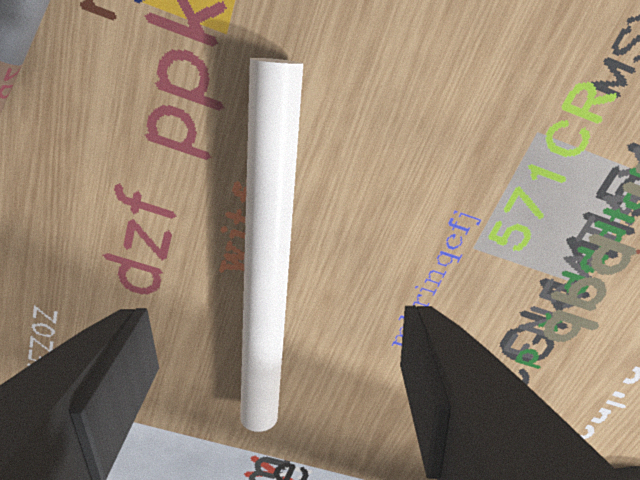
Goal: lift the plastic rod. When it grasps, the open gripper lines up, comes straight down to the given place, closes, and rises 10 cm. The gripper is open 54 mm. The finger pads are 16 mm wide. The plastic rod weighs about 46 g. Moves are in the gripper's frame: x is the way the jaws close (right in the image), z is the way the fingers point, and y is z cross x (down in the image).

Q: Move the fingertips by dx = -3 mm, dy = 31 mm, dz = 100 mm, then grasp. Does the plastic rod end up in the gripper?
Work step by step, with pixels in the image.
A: Open fingertips: (232, 256) and (353, 255)
Their height above the table: 7 mm
Way in: clear.
The fingers overlap it by 13 mm from their tips.
Width at the pads: 20 mm
Once gripped, the pads press on it head-on.
Weight: about 46 g
Center of mass: (266, 271), 6 mm horizontally from the middle of where it's gripped
The pads can hold that.
Answer: Yes.

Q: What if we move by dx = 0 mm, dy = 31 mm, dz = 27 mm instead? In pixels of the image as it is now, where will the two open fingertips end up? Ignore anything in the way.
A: (201, 367) and (380, 366)

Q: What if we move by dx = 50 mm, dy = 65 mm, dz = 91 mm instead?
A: (353, 331) and (471, 329)

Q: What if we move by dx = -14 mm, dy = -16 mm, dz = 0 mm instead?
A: (71, 275) and (336, 272)

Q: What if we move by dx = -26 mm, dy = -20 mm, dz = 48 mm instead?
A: (109, 184) and (291, 182)
